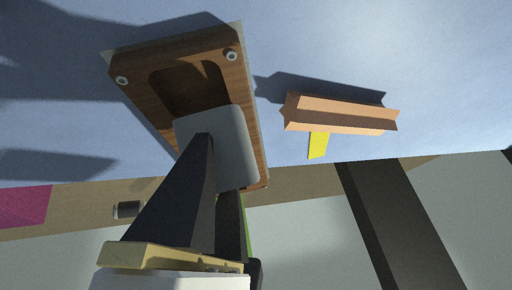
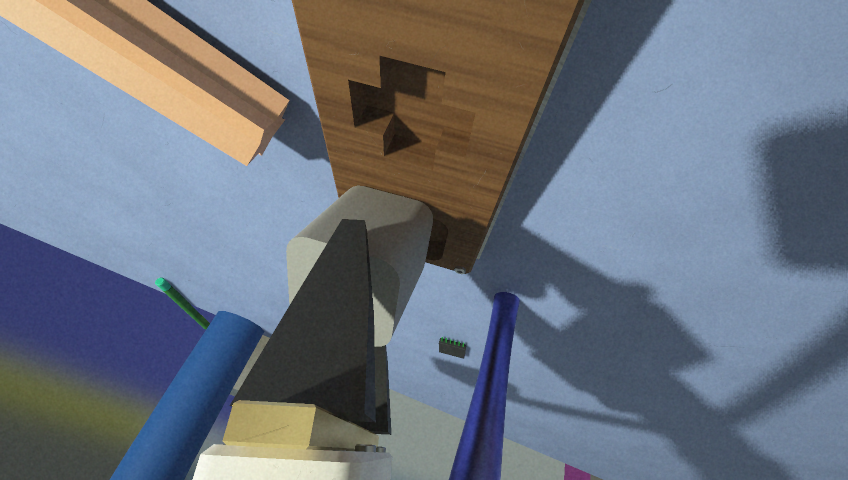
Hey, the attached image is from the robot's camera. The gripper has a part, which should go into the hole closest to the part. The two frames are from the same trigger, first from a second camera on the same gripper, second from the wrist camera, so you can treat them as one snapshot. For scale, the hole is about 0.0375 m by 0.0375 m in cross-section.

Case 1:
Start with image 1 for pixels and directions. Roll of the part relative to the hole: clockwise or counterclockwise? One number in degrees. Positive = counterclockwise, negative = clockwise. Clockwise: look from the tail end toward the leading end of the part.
2
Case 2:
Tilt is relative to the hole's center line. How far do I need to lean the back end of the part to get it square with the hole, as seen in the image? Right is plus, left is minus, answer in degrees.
-9°
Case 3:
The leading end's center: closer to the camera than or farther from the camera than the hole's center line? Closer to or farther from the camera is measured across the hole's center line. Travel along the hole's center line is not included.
farther
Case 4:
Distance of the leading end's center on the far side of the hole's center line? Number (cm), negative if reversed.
1.07
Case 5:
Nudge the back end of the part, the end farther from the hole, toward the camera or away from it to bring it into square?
Toward the camera
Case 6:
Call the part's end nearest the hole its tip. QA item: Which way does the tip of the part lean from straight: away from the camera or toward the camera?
The tip leans 26° toward the camera.
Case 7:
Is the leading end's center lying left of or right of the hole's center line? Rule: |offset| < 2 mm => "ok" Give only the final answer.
right
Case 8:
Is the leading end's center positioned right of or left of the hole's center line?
right
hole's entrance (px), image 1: x=193, y=92
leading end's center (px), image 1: x=211, y=118
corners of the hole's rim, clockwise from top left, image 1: x=141, y=73, x=216, y=56, x=232, y=107, x=175, y=120
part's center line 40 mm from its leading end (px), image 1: x=227, y=184
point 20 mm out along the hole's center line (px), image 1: x=194, y=120
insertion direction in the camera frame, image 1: [-0.19, -0.83, 0.52]
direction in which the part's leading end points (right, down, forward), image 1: [-0.25, -0.97, 0.06]
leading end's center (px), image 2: x=385, y=233
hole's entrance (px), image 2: x=405, y=233
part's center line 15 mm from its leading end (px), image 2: x=372, y=252
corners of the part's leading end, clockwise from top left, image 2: x=345, y=181, x=436, y=205, x=421, y=280, x=342, y=257
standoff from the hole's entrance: 0.99 cm
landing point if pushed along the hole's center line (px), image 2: x=393, y=214
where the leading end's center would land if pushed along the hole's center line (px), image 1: x=210, y=105
